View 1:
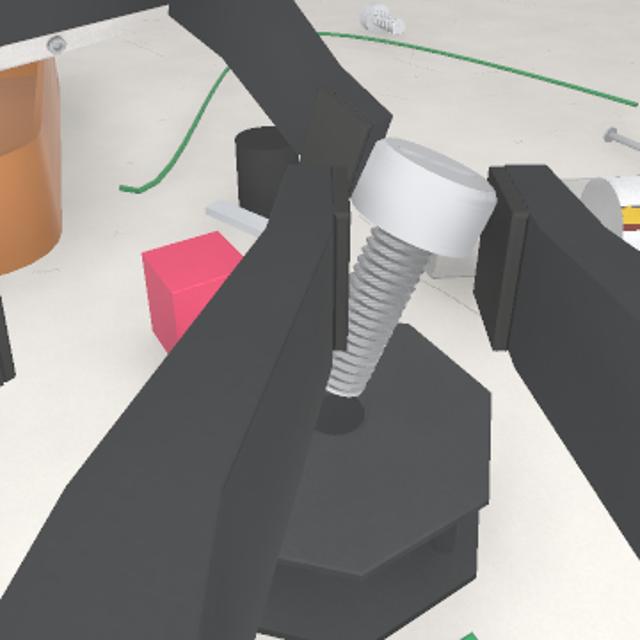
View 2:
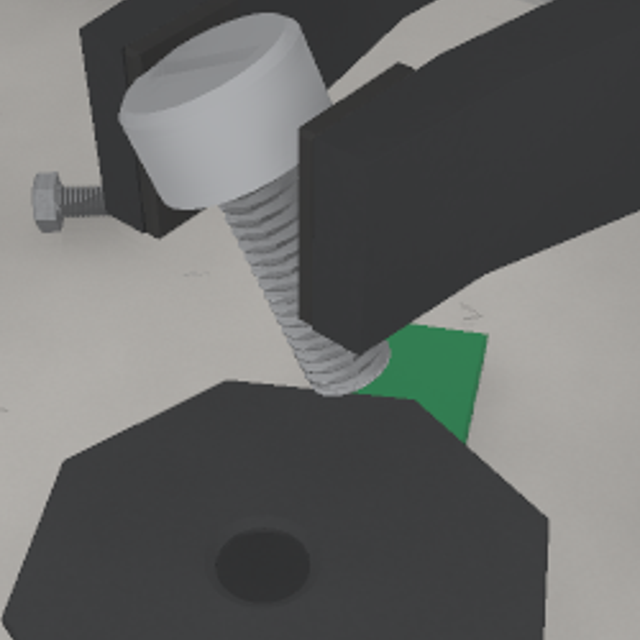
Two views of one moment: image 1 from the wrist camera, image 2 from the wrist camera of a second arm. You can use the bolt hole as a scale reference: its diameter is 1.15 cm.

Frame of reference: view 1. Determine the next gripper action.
Tilt the held bolt's tail end 22° to the left and 10° nearer to the camera, pivoting on its tip. Shift the held bolt 14.8 mm further from the camera. Then slide it straight in.
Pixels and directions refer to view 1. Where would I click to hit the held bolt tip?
[334, 377]
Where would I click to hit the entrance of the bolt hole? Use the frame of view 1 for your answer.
[334, 409]
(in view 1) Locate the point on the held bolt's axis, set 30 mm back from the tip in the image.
[416, 212]
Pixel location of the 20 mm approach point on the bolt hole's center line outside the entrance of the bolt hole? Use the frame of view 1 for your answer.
[336, 325]
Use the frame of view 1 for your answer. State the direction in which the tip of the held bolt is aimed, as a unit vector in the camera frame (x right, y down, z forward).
[-0.39, 0.87, 0.30]
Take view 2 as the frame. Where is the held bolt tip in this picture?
[350, 368]
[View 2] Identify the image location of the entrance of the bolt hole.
[262, 560]
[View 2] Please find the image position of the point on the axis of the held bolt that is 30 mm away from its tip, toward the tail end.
[237, 135]
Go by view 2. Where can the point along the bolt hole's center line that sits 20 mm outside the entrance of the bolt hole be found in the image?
[258, 445]
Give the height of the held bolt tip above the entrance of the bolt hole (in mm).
21.0 mm
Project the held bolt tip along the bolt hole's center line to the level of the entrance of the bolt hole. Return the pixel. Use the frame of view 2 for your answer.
[345, 492]
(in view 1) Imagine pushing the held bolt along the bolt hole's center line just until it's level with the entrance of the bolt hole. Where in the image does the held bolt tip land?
[333, 471]
